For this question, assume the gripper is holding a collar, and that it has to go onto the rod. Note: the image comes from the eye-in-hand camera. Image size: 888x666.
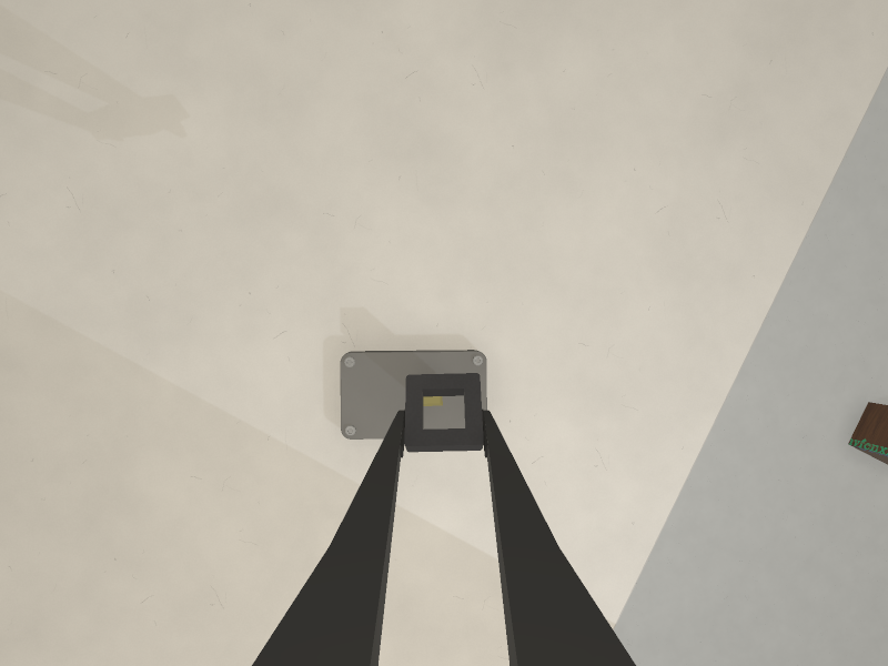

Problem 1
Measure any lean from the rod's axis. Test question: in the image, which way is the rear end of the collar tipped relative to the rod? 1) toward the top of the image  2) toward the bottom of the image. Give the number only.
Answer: 1
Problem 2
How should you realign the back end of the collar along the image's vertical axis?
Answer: Tilt it down
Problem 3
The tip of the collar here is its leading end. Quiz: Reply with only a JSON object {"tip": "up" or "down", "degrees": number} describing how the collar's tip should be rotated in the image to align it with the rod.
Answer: {"tip": "up", "degrees": 31}
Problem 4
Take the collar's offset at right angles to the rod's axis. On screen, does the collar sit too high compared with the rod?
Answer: Yes
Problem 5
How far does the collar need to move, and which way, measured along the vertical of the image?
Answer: 5 mm toward the bottom
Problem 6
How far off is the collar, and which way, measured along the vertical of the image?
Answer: 5 mm toward the top
